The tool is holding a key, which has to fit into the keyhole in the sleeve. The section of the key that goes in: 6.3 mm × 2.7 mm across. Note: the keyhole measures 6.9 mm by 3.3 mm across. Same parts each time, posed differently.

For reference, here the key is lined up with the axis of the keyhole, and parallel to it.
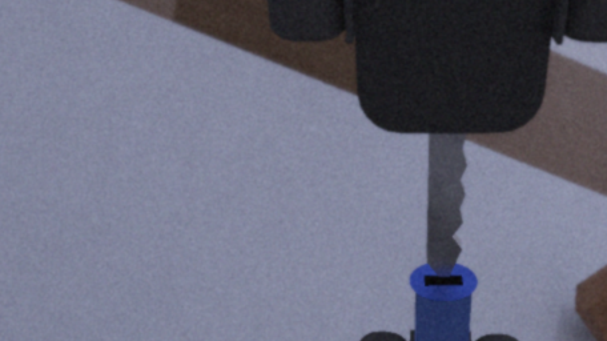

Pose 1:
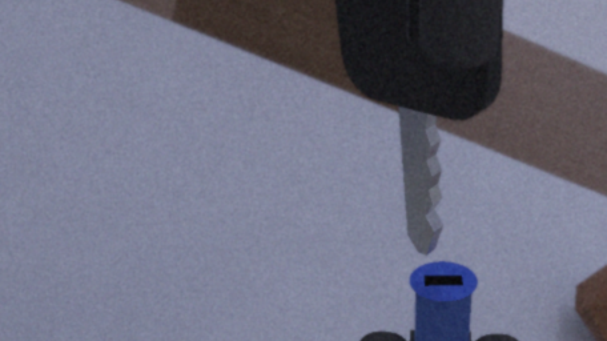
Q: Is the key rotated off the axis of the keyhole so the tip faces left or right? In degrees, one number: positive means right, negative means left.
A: 3
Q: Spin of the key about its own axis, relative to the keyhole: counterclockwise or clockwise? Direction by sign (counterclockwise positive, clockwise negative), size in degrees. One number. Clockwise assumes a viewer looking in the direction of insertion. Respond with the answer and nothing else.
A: -39
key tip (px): (426, 250)

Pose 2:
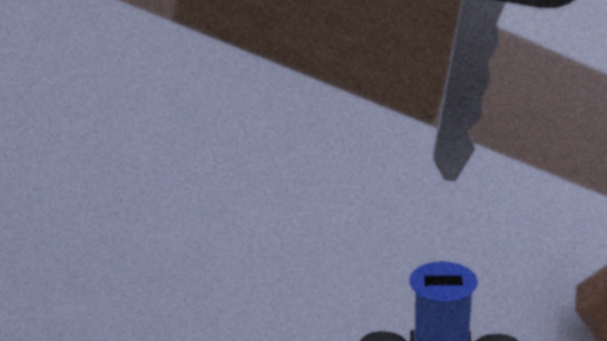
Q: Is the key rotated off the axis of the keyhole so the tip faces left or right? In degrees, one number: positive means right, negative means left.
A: -9
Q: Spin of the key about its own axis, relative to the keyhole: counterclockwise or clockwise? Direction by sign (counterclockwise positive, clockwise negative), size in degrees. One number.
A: 0
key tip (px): (449, 177)

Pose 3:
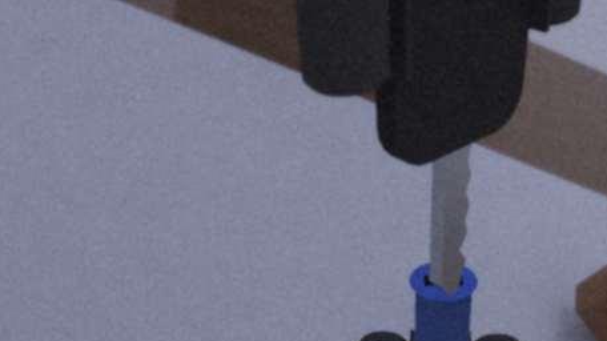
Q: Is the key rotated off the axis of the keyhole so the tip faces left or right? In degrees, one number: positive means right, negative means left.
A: 0
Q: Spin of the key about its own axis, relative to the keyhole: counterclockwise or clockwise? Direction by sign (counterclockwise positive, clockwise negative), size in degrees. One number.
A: 45
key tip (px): (447, 290)

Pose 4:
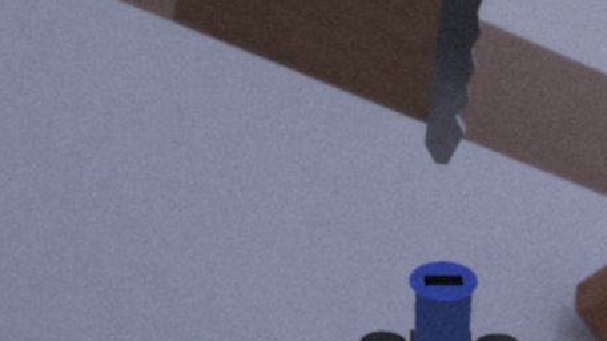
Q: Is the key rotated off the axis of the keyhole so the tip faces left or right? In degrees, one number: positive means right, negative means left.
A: -6
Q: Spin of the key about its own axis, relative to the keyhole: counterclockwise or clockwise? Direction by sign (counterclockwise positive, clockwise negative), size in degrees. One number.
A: -8
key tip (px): (442, 160)

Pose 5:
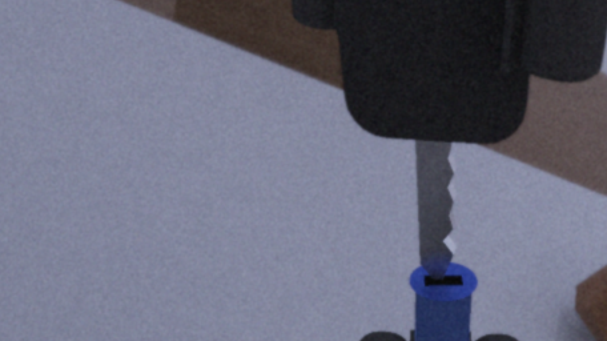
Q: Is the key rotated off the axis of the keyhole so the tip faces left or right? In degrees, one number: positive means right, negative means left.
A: 2
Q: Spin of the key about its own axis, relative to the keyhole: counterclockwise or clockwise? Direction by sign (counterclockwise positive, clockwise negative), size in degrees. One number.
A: -13
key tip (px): (439, 274)
